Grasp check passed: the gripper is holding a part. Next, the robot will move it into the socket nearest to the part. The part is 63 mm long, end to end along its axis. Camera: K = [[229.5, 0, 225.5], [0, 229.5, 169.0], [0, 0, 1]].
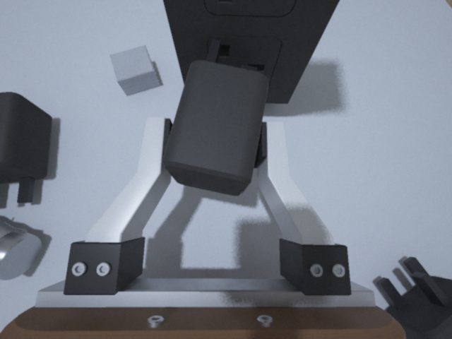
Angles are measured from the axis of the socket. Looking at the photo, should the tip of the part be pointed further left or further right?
It should be pointed further left.
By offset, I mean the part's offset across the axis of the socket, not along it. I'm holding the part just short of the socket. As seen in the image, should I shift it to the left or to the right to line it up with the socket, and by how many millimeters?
To the right, 3.8 mm
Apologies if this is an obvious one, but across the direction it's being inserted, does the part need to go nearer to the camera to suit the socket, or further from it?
further
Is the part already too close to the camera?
Yes
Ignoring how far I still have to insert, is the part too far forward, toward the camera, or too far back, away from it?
It's too far forward.
